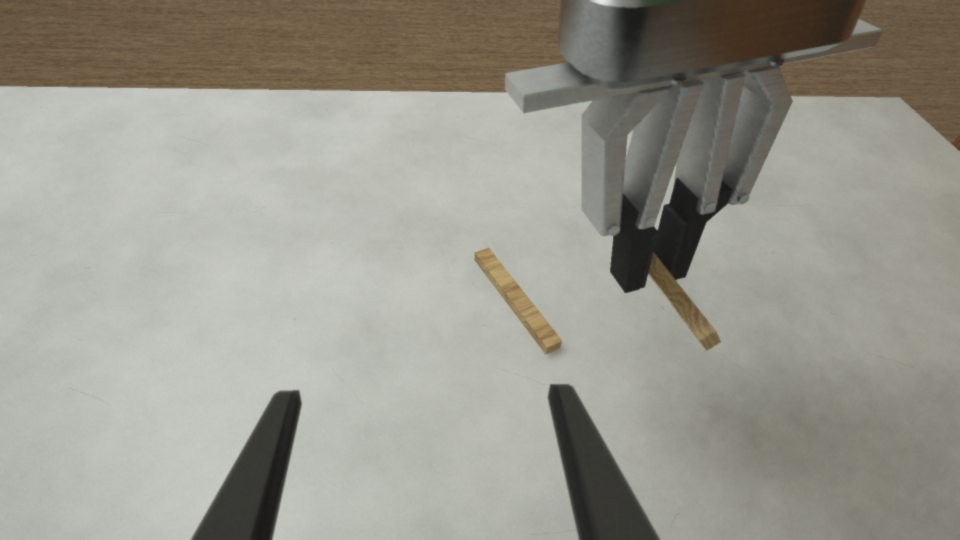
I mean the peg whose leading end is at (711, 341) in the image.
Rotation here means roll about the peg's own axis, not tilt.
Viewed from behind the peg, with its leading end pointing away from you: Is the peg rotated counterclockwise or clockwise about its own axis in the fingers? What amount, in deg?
Clockwise, 30.8°
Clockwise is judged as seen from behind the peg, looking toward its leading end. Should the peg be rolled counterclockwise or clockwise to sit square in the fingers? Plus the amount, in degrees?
Counterclockwise, 30.8°
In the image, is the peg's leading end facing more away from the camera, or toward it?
Toward
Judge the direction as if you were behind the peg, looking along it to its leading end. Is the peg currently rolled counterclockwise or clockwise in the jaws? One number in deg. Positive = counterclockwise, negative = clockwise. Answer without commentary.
-30.8
